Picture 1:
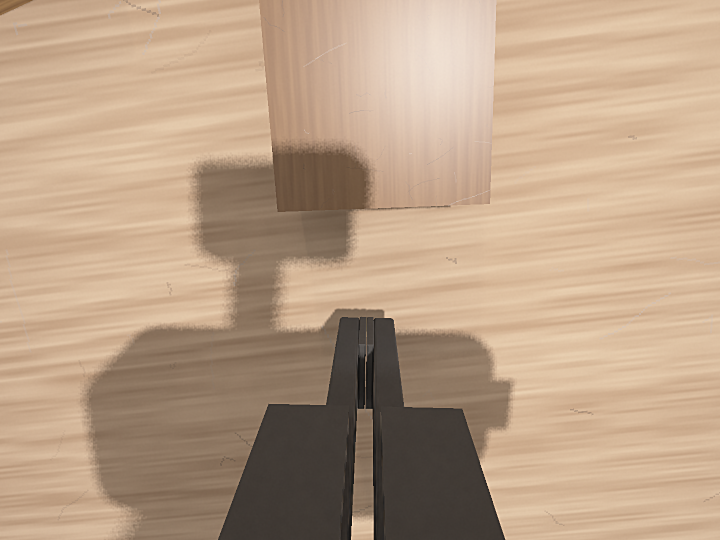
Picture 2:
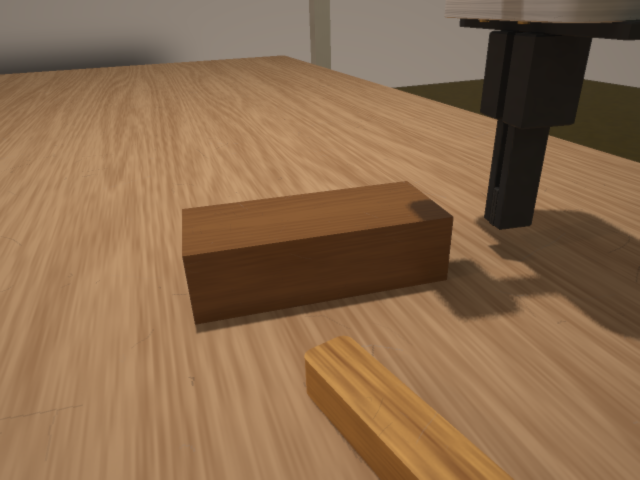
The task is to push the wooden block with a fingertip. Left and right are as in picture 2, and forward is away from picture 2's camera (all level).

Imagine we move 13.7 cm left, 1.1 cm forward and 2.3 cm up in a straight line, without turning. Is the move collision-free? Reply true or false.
false
